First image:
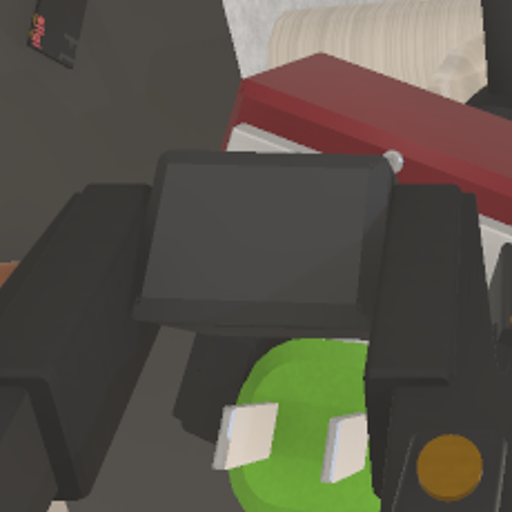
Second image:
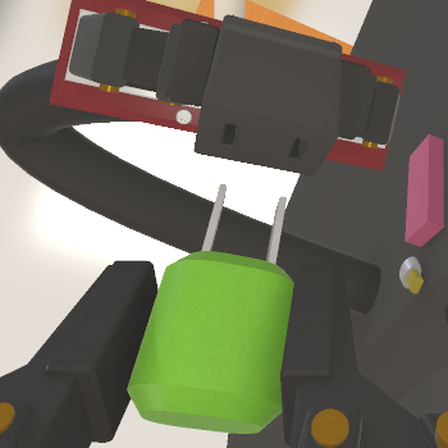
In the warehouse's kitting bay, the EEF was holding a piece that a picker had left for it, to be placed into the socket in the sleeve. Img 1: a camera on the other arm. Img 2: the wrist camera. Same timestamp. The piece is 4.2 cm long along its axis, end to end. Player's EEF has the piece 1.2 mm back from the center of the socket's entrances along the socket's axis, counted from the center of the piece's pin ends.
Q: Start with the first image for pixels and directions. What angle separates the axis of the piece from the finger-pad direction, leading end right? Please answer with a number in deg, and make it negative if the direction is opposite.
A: -3

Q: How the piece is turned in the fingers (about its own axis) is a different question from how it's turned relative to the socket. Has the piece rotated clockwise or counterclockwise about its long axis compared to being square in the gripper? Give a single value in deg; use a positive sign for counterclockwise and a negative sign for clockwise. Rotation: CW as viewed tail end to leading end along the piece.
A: -15

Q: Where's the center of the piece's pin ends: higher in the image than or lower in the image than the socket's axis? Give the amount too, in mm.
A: Lower, 19 mm

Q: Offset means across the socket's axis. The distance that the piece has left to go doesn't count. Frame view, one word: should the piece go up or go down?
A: up

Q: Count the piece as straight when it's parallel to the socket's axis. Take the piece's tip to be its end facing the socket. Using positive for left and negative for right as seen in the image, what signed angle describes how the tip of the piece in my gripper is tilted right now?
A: 4°

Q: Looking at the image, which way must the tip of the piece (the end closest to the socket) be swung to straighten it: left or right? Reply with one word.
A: right

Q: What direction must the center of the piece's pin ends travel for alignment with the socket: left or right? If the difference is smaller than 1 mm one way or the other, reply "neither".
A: Right

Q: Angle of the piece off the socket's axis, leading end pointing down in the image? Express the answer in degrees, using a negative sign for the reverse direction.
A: 1

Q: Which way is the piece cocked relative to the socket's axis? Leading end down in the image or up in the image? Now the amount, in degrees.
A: Down, 1 degree

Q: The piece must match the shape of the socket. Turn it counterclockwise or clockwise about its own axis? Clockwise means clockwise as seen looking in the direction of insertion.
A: Clockwise

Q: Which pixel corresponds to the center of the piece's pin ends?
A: x=276, y=444

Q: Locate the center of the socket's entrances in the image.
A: x=308, y=264

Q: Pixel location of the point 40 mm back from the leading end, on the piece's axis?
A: x=354, y=424

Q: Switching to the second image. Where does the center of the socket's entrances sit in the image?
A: x=264, y=143

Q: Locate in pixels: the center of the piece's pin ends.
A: x=252, y=196

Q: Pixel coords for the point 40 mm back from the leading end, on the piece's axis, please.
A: x=205, y=407

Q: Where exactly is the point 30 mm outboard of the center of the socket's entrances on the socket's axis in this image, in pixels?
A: x=239, y=308

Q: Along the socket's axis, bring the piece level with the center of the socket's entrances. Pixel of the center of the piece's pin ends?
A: x=253, y=191

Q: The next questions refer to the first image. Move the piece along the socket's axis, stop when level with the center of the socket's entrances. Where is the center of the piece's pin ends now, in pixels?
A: x=273, y=444

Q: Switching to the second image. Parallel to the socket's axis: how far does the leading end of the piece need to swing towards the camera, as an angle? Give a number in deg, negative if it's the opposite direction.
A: 2

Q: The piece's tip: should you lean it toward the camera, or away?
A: toward
